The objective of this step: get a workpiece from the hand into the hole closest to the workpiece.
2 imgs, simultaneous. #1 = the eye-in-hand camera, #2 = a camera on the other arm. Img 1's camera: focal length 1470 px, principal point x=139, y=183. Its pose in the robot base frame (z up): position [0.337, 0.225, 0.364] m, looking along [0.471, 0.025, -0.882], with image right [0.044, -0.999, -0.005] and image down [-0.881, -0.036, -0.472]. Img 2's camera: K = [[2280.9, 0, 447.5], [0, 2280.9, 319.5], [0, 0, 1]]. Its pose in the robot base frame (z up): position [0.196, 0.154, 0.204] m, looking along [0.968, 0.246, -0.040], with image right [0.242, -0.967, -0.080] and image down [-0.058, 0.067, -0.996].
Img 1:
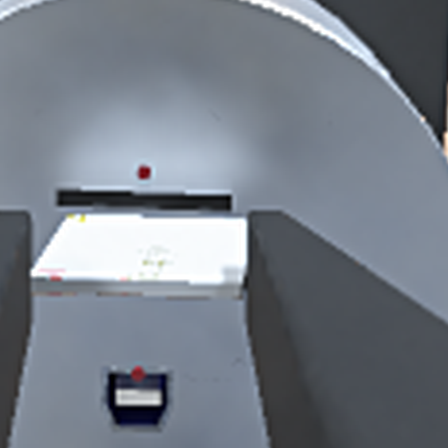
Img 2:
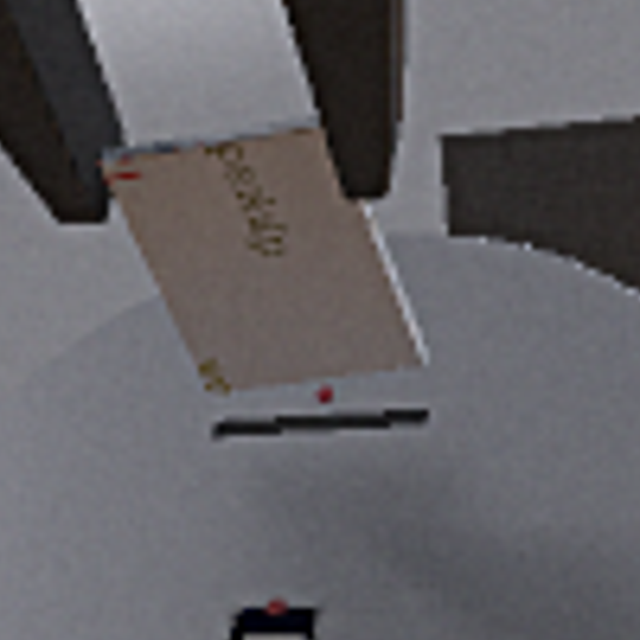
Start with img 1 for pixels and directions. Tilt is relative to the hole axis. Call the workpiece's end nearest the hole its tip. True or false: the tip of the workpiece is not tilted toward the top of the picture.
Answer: True
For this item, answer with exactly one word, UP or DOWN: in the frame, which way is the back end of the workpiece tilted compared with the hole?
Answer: UP
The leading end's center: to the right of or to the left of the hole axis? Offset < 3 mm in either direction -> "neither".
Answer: neither
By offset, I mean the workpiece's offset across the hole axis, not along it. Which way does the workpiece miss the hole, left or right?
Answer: right
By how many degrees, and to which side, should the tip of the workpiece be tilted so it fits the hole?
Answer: 4° to the left
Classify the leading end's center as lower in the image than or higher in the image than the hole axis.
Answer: lower
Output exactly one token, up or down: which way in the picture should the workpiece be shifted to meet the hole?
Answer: up
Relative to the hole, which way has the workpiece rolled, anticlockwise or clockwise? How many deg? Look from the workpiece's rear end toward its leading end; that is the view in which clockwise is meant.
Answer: 2° anticlockwise
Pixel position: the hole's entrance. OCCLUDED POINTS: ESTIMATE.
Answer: x=143, y=200
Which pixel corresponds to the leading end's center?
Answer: x=158, y=225
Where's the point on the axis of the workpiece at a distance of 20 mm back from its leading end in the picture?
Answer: x=145, y=261
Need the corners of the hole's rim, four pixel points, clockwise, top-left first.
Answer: x=55, y=189, x=231, y=195, x=231, y=212, x=55, y=206
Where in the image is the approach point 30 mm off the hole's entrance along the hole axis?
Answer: x=135, y=264
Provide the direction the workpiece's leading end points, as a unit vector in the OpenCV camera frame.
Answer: [0.09, -0.19, 0.98]
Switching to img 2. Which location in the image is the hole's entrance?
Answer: x=319, y=423
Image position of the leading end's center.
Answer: x=317, y=375
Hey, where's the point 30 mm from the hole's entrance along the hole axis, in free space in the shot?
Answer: x=240, y=220
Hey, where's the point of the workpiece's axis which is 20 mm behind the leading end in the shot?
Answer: x=255, y=231
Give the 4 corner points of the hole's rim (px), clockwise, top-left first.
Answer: x=215, y=421, x=428, y=408, x=425, y=425, x=210, y=437
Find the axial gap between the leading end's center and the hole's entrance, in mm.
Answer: 8
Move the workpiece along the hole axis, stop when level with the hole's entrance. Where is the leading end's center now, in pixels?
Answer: x=338, y=429
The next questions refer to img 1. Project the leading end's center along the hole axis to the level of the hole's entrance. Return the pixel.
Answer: x=160, y=208
